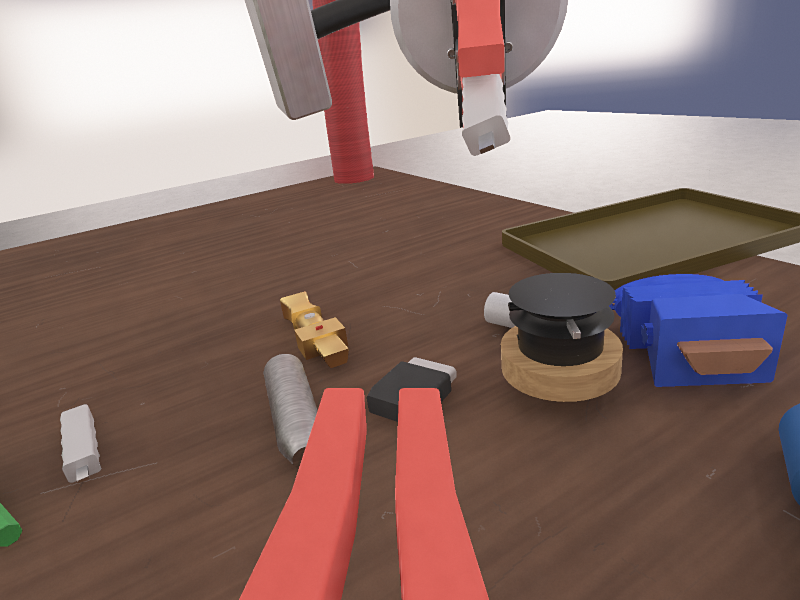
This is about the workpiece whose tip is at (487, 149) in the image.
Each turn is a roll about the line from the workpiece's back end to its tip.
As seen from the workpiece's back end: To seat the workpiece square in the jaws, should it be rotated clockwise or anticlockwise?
anticlockwise
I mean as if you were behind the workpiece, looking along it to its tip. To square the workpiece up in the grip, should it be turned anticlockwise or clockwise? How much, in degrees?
anticlockwise, 19.4°
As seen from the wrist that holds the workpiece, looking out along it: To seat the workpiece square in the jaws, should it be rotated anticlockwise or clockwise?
anticlockwise
